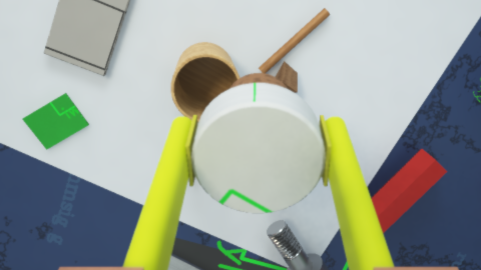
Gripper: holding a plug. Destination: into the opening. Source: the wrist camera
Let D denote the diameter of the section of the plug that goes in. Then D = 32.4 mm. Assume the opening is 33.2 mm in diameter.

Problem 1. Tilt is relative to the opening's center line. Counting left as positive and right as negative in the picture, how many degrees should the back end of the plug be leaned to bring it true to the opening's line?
-7°
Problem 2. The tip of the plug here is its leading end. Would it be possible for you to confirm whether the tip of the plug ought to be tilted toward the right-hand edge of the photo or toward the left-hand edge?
It ought to be tilted toward the left-hand edge.
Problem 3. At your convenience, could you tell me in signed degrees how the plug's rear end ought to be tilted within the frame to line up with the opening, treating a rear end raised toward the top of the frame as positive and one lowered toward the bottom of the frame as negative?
+13°
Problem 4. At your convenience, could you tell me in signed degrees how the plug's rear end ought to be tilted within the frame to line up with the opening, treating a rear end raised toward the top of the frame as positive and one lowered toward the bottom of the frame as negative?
+13°
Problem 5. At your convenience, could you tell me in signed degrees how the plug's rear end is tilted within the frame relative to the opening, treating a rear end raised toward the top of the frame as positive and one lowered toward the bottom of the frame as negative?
-13°
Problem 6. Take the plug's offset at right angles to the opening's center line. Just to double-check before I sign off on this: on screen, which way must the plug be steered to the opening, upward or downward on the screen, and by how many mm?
Downward, 2.0 mm
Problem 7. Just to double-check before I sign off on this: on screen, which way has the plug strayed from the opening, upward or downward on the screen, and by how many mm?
Upward, 2.0 mm
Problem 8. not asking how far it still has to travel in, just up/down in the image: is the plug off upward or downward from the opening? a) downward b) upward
b
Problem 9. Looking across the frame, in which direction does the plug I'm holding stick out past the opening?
To the right.
